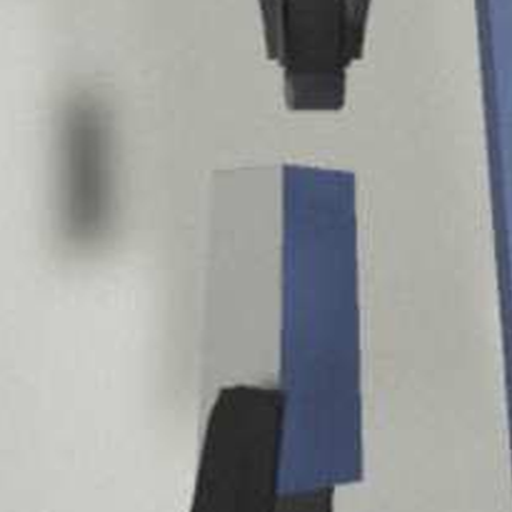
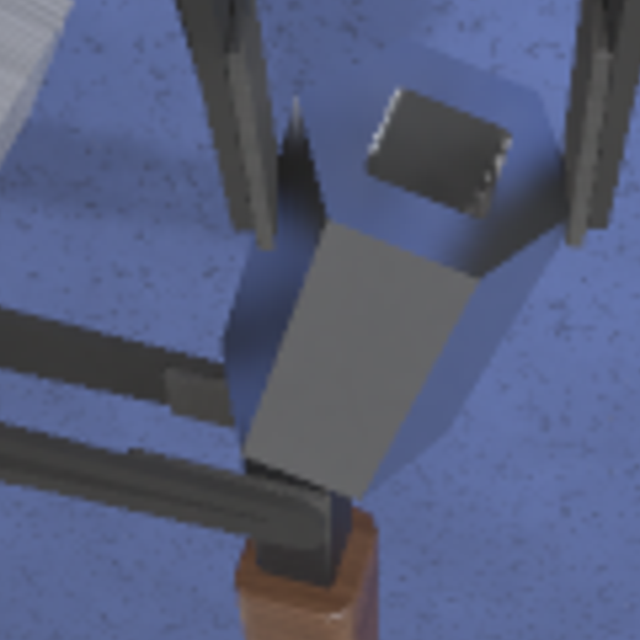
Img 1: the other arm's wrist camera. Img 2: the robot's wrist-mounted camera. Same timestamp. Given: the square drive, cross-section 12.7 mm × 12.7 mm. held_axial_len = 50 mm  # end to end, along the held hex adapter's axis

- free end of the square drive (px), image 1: (314, 99)
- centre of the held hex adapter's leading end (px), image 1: (285, 179)
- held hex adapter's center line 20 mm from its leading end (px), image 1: (283, 286)
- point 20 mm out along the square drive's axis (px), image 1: (314, 192)
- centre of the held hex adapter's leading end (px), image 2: (333, 390)
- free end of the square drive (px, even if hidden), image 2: (293, 397)
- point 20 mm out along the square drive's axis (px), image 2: (285, 311)
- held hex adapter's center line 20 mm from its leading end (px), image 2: (370, 306)
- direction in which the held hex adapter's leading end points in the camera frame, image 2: [-0.27, 0.60, 0.76]
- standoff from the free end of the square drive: 13.6 mm
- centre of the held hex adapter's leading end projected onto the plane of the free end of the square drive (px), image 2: (336, 446)
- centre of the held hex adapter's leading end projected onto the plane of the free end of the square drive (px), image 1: (286, 119)

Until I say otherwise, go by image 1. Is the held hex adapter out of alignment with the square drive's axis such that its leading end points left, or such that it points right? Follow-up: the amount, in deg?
1° left

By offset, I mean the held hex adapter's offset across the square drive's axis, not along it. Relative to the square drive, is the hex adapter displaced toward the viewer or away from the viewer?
Away from the viewer

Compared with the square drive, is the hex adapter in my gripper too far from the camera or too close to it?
It's too far from the camera.

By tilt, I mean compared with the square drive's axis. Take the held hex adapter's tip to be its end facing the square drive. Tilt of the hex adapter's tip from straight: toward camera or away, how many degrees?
Toward, 15°

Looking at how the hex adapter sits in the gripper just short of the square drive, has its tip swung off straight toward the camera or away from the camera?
Its tip has swung 15° toward the camera.

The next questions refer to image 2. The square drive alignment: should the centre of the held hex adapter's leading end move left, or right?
left

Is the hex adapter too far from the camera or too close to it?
Too close to the camera, by 8.4 mm.

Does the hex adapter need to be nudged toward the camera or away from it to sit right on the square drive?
Away from it

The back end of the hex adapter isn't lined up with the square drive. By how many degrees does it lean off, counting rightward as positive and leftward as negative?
+14°

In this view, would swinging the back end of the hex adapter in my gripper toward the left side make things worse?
No
